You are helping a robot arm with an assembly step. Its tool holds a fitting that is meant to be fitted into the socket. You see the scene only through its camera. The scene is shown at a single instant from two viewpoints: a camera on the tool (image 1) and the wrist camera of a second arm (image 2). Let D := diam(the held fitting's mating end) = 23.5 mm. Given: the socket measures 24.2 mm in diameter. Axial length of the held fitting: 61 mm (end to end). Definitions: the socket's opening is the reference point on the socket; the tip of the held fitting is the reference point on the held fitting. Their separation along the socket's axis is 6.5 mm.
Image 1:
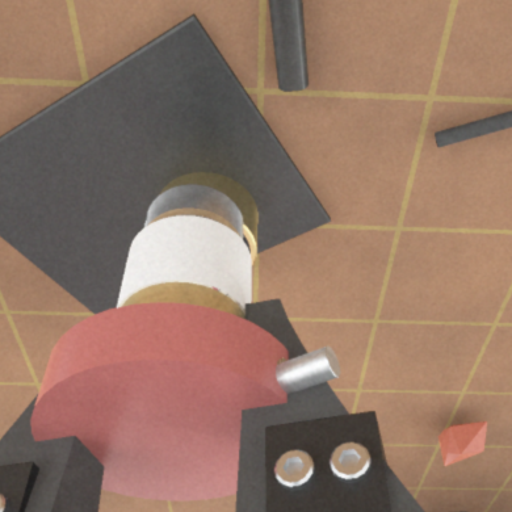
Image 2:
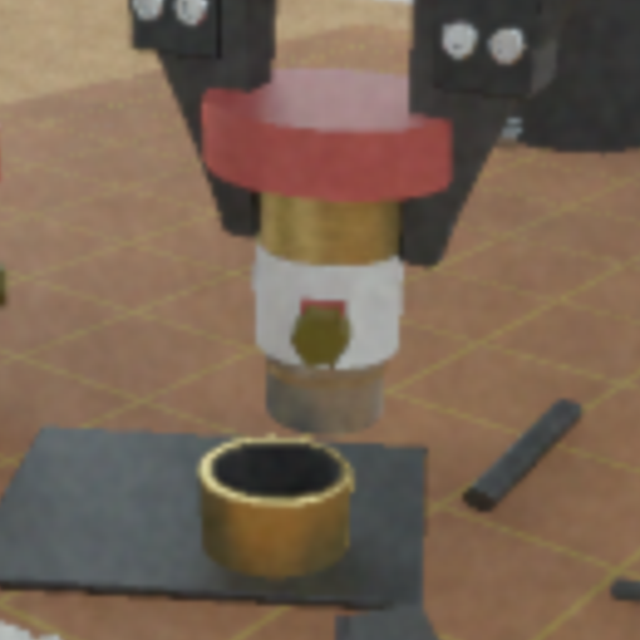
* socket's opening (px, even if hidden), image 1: (202, 251)
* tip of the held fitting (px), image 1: (195, 221)
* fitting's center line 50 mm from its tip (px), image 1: (176, 390)
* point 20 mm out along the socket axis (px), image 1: (196, 305)
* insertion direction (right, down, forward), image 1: [-0.01, -0.72, 0.69]
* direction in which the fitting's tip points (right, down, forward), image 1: [-0.02, -0.72, 0.70]
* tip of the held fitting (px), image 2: (323, 411)
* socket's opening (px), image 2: (275, 468)
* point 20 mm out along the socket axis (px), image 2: (276, 372)
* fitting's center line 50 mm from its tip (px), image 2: (334, 158)
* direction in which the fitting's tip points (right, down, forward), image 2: [-0.04, 0.85, 0.53]
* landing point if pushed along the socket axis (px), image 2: (322, 440)
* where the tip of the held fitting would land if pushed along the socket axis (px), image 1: (198, 205)

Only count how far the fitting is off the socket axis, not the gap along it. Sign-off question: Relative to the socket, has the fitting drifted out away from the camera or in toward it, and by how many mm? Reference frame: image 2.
Out away from the camera, 12.8 mm

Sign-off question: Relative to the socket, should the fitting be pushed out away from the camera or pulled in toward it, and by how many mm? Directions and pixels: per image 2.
In toward the camera, 12.8 mm

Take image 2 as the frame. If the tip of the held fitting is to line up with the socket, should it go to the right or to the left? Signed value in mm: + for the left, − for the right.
9.3

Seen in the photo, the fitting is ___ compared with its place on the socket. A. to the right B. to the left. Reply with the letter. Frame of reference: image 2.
A
